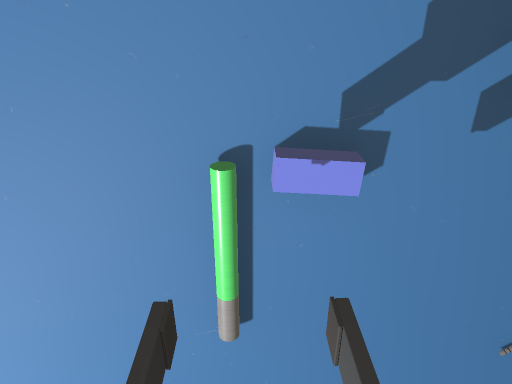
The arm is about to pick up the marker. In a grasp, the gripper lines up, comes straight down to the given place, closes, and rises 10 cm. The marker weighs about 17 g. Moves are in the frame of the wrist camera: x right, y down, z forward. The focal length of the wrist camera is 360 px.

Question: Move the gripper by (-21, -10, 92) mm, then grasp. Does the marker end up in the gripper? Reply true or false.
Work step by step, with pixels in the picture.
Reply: Open fingertips: (174, 258) and (271, 256)
Their height above the table: 7 mm
Way in: clear.
The fingers overlap it by 9 mm from their tips.
Width at the pads: 15 mm
Once gripped, the pads press on it head-on.
Weight: about 17 g
Center of mass: (226, 260), 2 mm horizontally from the middle of where it's gripped
The pads can hold that.
Answer: true

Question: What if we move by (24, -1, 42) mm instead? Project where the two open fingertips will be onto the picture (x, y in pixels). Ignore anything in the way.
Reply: (235, 289) and (355, 287)

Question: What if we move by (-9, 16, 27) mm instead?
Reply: (169, 330) and (299, 327)

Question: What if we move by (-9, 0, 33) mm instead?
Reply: (172, 296) and (298, 294)
